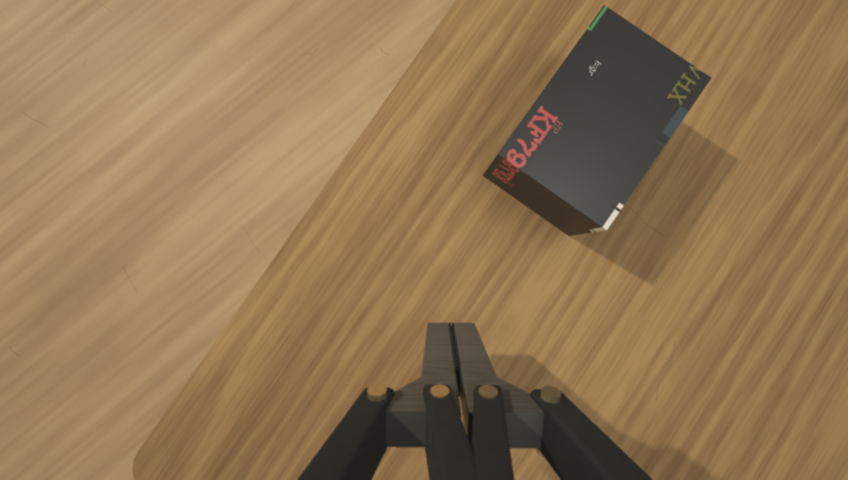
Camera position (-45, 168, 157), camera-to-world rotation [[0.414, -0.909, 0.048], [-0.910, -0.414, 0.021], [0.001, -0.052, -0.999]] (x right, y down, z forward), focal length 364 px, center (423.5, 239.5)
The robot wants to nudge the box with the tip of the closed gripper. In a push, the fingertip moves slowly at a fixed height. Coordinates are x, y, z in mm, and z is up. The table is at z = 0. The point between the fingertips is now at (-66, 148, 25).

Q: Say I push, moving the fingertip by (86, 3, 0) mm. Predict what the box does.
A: It slides, and turns clockwise by about 25° (seen from above).

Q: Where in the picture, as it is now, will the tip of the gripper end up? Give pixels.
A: (538, 116)

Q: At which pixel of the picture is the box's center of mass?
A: (584, 132)

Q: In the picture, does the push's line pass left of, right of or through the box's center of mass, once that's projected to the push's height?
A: Left of it

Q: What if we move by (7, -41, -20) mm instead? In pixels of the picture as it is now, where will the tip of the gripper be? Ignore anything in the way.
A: (545, 352)

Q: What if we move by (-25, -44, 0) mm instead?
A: (536, 452)

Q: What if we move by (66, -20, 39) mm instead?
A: (638, 163)

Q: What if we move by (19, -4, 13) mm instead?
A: (488, 296)
